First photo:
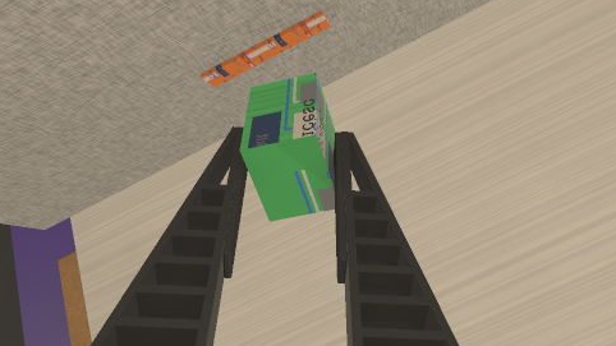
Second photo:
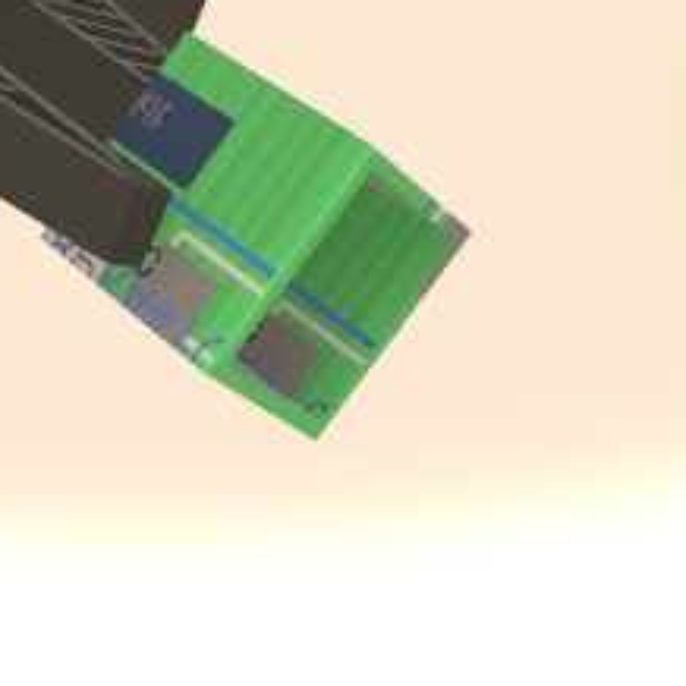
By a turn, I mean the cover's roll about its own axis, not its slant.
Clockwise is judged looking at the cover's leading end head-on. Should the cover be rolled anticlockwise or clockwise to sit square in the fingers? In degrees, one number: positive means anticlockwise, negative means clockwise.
18
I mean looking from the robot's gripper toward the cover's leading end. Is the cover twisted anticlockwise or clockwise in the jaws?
Anticlockwise
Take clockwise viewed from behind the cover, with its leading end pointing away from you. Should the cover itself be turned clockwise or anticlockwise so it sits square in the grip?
Clockwise
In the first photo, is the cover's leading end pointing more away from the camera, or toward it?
Away
